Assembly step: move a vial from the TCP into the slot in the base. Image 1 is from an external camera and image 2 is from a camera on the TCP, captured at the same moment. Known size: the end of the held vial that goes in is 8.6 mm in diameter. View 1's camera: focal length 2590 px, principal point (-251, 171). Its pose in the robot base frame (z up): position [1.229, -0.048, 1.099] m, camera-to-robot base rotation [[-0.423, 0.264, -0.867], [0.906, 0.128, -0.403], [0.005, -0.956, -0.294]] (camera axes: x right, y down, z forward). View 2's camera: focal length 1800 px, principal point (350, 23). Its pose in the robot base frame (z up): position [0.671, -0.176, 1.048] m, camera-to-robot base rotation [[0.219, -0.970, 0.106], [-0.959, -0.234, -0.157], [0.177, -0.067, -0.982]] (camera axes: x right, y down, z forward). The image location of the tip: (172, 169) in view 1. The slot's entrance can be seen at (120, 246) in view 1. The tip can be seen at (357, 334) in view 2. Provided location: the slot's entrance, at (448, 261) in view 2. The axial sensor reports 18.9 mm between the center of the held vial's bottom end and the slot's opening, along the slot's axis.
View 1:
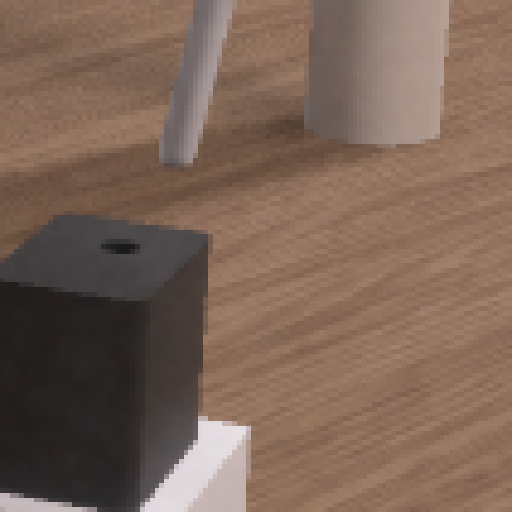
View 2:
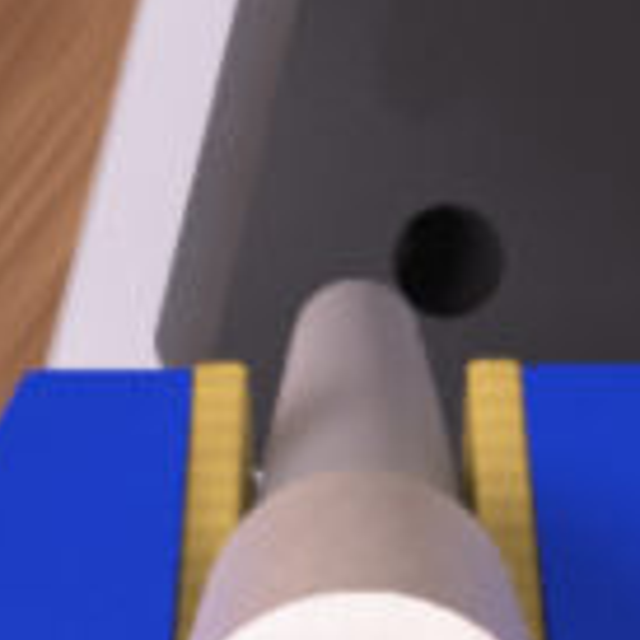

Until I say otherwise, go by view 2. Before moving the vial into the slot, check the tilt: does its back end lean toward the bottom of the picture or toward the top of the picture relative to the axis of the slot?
down
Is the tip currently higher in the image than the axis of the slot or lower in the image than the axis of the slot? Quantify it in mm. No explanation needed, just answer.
lower, 3.8 mm
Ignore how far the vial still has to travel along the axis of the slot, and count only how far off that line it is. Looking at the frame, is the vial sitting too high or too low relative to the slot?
Too low
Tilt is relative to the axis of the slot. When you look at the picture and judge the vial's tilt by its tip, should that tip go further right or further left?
The tip should go further left.
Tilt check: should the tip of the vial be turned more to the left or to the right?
left
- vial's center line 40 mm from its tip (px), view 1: (214, 6)
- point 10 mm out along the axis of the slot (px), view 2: (478, 269)
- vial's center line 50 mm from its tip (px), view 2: (358, 497)
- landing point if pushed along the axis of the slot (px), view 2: (314, 310)
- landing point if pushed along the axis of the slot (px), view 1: (168, 245)
